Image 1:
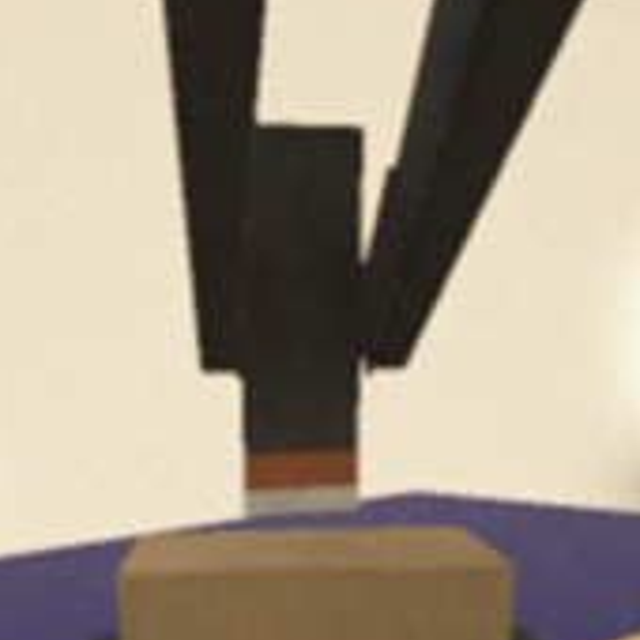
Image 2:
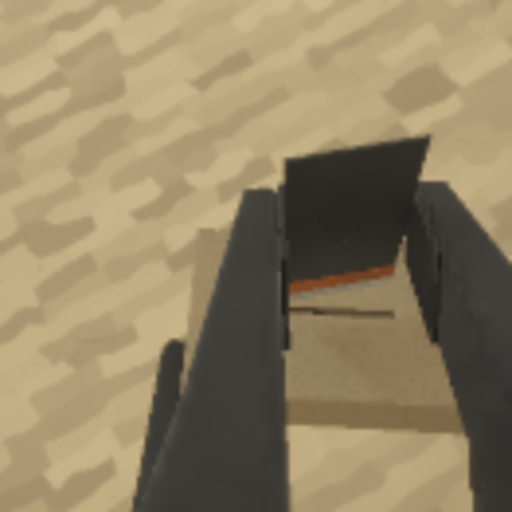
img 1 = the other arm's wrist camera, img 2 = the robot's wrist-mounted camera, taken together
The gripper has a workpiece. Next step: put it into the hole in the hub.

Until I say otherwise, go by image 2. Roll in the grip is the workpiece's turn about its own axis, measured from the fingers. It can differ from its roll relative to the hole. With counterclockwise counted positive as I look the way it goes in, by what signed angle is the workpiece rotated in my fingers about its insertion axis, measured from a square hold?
8°
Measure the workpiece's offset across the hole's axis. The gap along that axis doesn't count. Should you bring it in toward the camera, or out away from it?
In toward the camera
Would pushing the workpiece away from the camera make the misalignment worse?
Yes
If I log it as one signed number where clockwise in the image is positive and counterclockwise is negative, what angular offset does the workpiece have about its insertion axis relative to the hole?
-13°
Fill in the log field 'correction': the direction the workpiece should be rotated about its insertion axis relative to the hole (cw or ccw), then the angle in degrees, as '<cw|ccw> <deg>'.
cw 13
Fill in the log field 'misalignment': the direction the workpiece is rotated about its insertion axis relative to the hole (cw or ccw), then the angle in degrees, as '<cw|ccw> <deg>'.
ccw 13
